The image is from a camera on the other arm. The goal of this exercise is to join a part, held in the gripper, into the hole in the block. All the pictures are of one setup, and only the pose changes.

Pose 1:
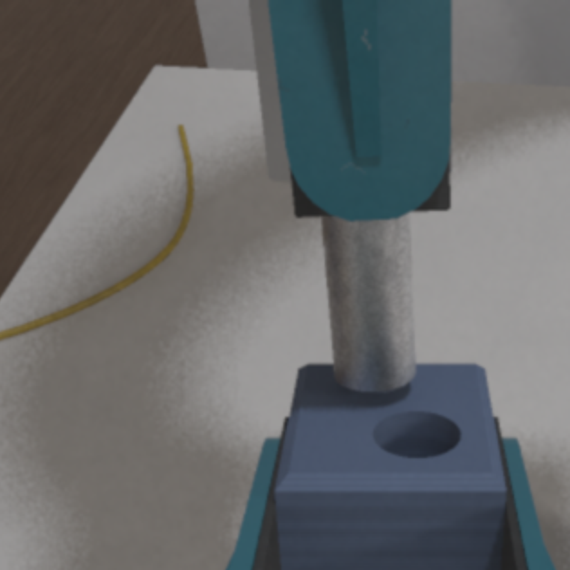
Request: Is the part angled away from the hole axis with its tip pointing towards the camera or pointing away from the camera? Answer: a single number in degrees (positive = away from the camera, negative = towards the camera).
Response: -1.9

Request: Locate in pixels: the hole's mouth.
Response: (416, 433)

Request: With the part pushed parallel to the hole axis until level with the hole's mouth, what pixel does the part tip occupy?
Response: (375, 391)

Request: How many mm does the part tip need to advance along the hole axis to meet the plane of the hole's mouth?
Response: 2 mm

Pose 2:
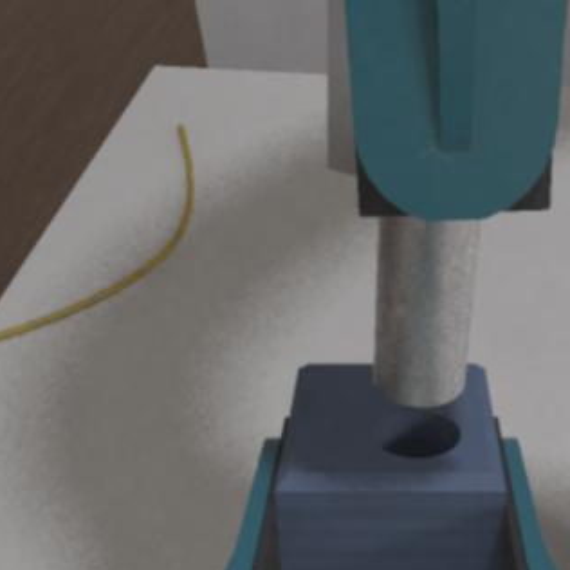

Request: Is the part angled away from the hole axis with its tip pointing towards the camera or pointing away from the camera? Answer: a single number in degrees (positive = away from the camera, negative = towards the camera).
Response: +5.1

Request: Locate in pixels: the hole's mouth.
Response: (416, 433)

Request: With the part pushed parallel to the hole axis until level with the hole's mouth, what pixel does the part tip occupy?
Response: (417, 439)

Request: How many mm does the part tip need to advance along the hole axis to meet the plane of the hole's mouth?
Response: 9 mm

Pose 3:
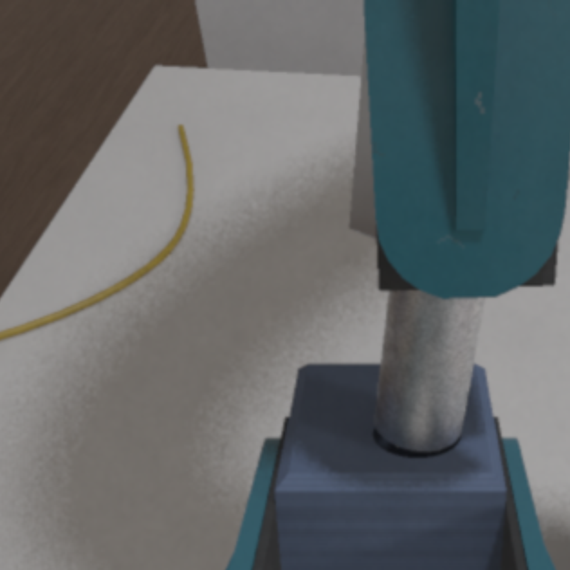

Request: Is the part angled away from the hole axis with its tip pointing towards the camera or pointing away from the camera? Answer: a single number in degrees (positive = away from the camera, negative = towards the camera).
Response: +4.9

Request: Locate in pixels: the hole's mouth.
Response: (416, 433)

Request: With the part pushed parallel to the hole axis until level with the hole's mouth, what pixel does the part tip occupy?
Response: (417, 433)

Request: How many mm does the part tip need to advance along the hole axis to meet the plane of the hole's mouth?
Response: 1 mm

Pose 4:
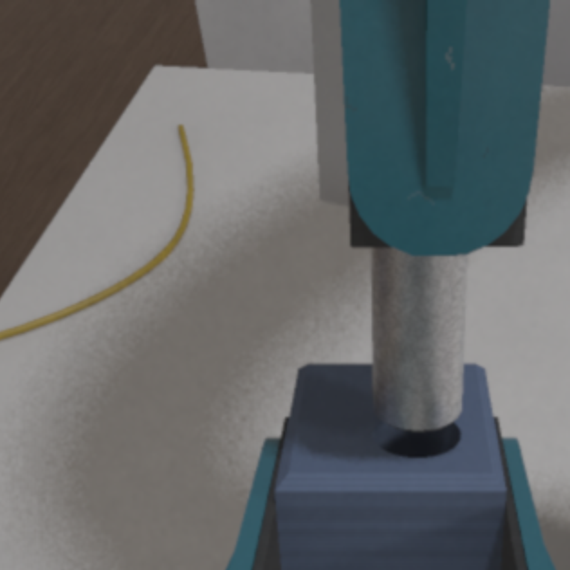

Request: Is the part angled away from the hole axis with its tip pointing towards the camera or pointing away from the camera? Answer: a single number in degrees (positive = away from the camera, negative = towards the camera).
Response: 0.0

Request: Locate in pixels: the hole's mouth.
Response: (416, 433)

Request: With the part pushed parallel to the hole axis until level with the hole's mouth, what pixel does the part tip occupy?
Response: (416, 433)

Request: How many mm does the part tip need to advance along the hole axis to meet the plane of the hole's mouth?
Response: 4 mm

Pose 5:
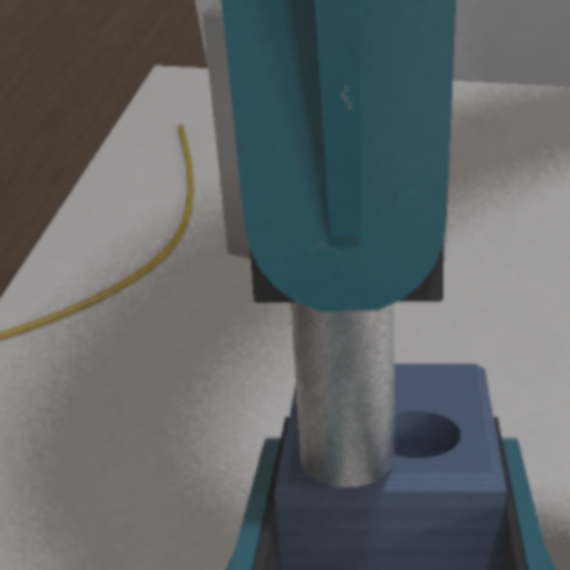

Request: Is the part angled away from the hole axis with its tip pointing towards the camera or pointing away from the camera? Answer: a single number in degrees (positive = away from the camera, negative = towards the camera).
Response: +1.1

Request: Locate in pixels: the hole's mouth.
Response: (416, 433)

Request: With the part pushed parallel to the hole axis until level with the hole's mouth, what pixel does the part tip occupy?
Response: (348, 469)

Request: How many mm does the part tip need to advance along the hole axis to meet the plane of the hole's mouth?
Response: 1 mm
